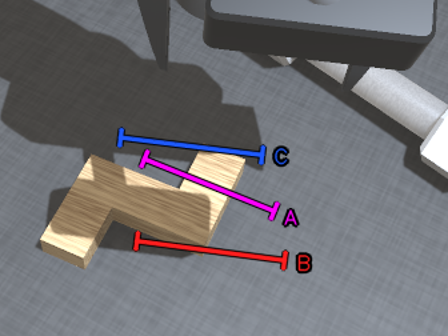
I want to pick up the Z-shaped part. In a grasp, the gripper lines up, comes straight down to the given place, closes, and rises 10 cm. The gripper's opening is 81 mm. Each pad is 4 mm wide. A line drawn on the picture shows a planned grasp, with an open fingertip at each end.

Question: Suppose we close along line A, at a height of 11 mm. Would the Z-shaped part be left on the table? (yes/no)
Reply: no
